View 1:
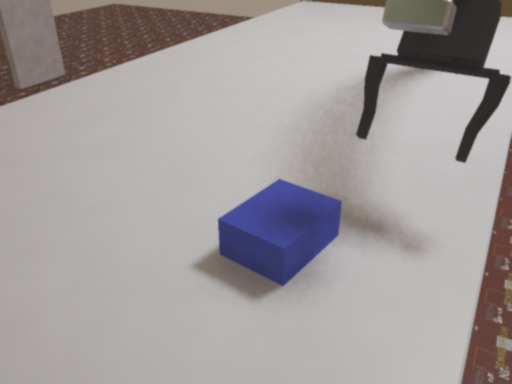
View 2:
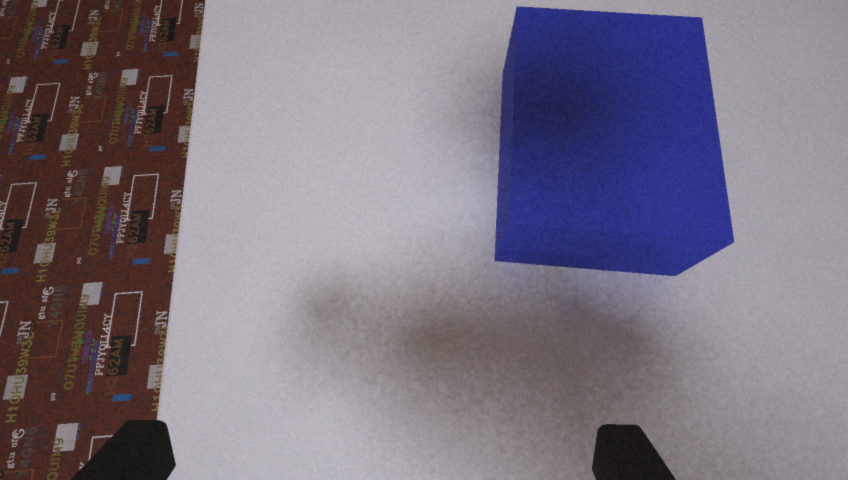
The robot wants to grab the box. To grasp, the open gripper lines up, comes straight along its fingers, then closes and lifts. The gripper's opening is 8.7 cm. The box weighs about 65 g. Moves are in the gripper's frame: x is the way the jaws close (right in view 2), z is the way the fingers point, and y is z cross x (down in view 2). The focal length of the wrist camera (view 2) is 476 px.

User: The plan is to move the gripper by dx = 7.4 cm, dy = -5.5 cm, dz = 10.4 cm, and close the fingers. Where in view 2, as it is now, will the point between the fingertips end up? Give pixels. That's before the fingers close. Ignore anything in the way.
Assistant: (603, 121)

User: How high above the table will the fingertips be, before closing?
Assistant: 3.3 cm

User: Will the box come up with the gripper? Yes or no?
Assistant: Yes

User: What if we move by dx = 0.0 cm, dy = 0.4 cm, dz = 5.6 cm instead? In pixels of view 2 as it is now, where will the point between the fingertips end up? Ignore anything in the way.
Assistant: (399, 326)

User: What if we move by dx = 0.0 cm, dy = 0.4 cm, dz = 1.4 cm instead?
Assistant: (387, 416)

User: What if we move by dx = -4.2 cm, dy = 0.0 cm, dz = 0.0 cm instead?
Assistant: (179, 445)
